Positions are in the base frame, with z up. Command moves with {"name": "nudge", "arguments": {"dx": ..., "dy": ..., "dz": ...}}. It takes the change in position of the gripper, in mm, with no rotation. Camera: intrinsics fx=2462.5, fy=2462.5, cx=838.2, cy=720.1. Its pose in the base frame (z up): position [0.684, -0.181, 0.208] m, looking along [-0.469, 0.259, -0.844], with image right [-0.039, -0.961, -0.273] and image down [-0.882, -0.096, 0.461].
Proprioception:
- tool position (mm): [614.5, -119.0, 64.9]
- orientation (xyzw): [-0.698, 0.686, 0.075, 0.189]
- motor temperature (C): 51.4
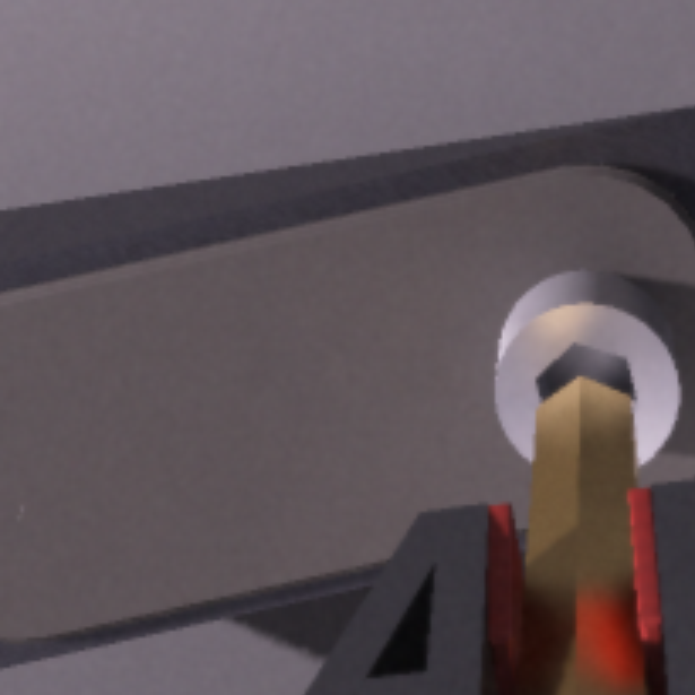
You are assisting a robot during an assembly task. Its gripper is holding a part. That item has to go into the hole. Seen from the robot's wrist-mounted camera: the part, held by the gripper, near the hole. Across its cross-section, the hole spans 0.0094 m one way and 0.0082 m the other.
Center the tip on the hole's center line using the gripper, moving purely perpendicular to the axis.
{"name": "nudge", "arguments": {"dx": 0.1, "dy": 0.0, "dz": 0.0}}
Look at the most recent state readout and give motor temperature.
51.4 C
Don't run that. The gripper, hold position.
{"name": "nudge", "arguments": {"dx": 0.0, "dy": 0.0, "dz": 0.0}}
